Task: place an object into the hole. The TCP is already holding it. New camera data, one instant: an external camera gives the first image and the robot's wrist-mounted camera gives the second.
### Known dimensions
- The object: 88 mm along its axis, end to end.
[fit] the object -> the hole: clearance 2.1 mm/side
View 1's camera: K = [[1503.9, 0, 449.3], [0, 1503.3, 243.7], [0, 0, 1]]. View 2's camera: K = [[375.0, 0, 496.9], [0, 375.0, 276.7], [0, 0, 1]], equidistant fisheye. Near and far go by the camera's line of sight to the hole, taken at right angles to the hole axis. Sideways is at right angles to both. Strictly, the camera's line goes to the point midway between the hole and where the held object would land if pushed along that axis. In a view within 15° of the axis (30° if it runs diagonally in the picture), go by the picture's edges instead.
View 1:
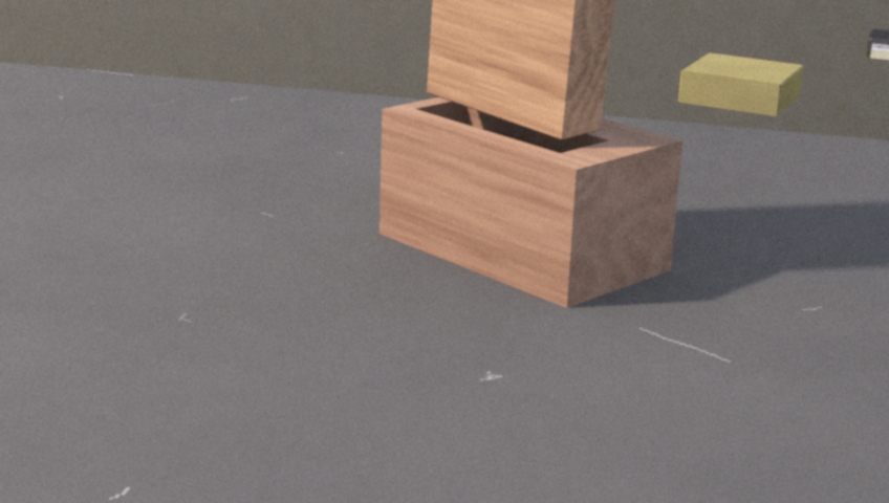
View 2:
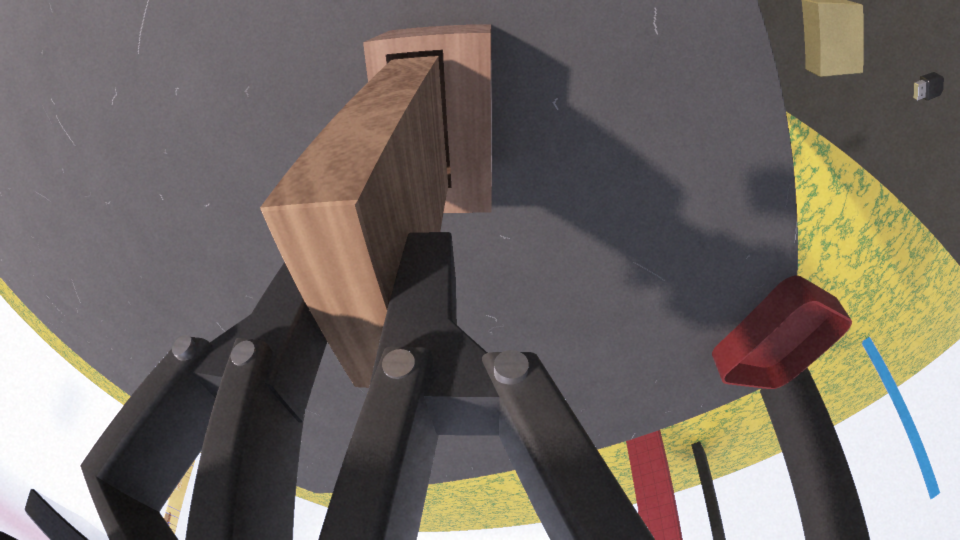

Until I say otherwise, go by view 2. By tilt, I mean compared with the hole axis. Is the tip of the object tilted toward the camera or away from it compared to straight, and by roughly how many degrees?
Toward the camera, 2.0°

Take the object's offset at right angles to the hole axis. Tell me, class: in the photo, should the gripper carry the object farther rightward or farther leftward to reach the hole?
It should carry it farther leftward.

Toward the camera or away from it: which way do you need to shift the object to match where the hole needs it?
Away
